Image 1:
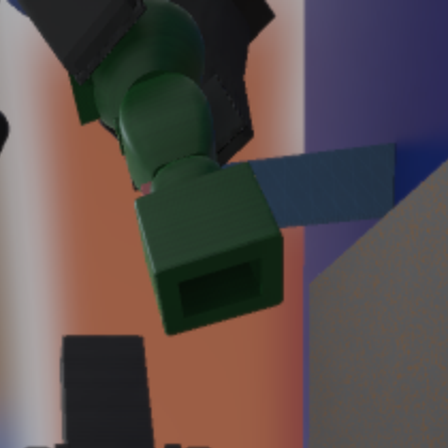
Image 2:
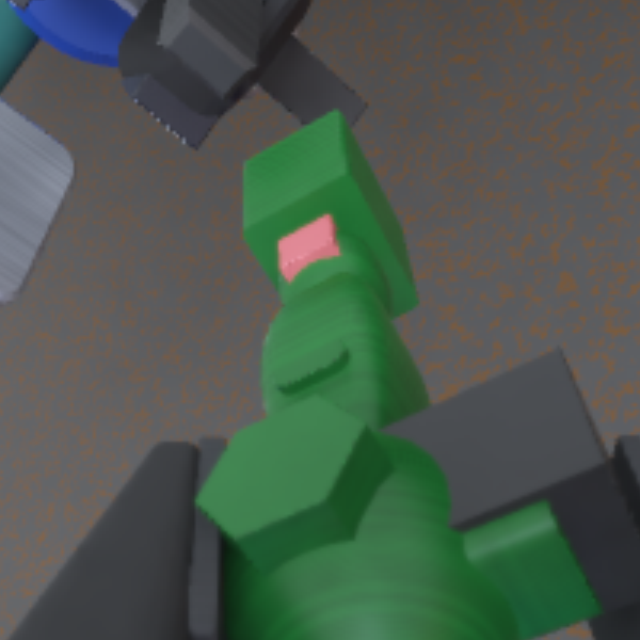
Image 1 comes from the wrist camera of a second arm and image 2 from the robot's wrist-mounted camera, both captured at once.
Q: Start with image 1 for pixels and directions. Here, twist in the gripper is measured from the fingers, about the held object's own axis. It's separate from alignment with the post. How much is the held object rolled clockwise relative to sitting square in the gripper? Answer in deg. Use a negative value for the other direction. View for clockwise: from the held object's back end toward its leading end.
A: -30

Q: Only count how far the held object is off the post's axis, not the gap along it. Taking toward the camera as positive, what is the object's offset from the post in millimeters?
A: -6.5 mm

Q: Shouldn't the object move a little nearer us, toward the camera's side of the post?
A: Yes
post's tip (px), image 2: [207, 59]

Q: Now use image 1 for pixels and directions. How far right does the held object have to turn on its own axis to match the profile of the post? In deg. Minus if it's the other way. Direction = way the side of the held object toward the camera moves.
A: 18
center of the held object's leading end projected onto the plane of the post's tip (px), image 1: [231, 351]
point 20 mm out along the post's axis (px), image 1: [92, 242]
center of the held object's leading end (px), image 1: [220, 289]
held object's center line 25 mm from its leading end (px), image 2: [336, 297]
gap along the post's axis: 11.9 mm
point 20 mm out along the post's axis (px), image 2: [194, 145]
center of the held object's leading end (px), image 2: [324, 198]
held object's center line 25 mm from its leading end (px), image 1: [187, 194]
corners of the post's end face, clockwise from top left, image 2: [189, 21], [245, 71], [223, 95], [168, 47]

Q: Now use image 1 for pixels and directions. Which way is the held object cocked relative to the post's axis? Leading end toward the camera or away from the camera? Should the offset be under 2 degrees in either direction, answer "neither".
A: toward
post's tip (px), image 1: [99, 345]

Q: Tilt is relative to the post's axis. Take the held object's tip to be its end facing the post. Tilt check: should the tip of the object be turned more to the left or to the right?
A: left
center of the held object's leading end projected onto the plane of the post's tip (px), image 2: [324, 147]
